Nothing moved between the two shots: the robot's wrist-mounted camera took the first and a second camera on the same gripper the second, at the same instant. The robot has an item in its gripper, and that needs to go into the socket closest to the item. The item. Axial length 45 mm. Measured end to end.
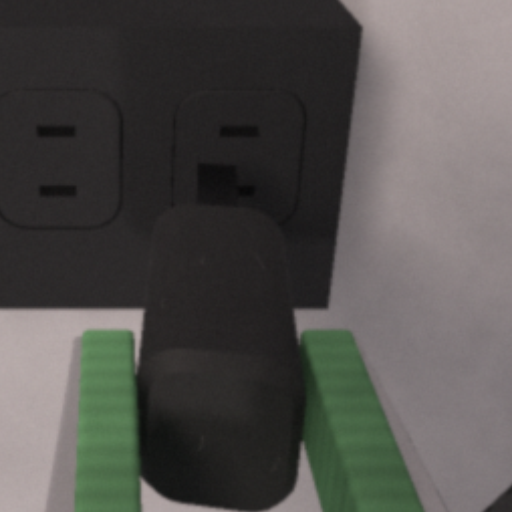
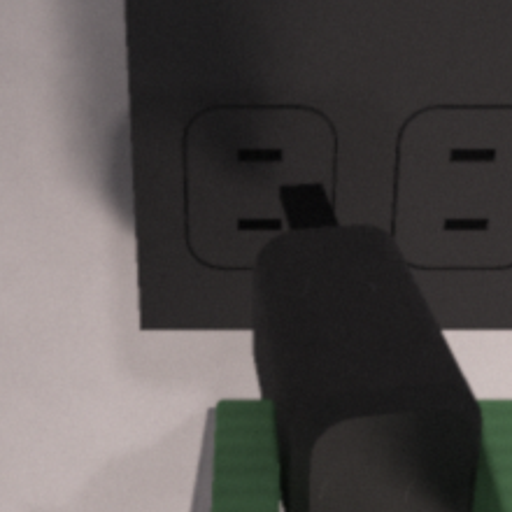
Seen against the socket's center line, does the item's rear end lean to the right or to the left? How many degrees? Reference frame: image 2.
8 deg right
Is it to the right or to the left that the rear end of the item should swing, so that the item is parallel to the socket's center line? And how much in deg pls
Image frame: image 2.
8 deg left
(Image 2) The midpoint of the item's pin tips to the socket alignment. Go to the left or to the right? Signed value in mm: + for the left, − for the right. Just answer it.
5.7
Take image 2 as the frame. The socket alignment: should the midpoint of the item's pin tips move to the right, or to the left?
Left
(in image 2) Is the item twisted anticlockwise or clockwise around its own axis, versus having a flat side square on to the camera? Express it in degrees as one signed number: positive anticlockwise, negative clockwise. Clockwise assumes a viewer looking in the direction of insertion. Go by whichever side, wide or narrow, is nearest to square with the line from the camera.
-17
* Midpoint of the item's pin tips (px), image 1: (214,198)
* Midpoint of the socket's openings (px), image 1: (237,161)
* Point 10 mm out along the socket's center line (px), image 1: (247,195)
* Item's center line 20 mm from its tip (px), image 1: (215,283)
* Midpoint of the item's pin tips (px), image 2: (298,225)
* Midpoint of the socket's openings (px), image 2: (259,190)
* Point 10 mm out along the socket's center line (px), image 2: (260,227)
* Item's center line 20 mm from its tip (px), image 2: (330,318)
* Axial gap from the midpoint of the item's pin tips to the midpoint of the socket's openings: 10.2 mm
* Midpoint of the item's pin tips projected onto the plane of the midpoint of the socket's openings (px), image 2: (295,187)
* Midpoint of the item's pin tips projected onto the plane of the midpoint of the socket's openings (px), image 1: (207,164)
